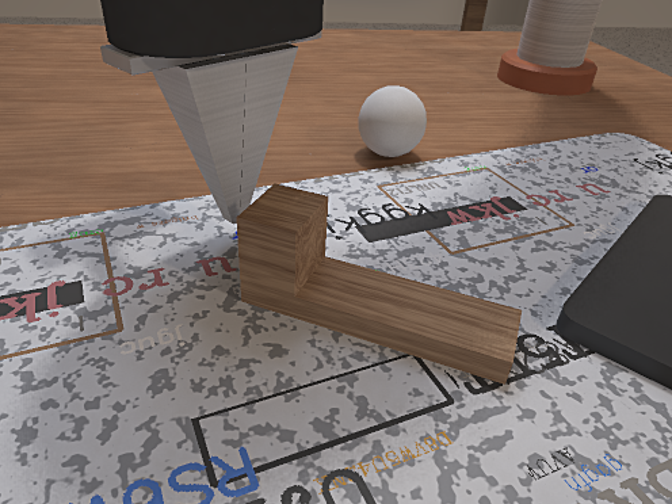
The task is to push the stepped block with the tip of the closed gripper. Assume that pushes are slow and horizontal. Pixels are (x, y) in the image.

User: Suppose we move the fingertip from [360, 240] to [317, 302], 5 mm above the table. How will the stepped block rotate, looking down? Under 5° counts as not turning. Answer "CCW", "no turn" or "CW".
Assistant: CCW
